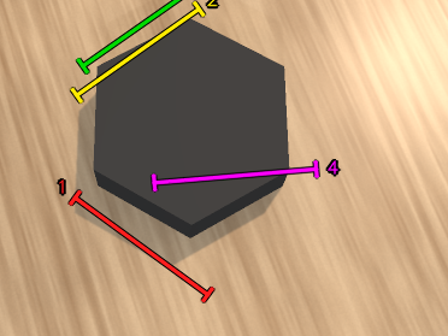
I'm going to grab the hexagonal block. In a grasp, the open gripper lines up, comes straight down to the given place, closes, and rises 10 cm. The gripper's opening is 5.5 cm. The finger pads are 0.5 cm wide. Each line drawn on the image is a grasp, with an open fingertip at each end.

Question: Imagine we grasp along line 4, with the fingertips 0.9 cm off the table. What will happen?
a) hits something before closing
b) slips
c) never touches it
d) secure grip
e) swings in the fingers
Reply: a
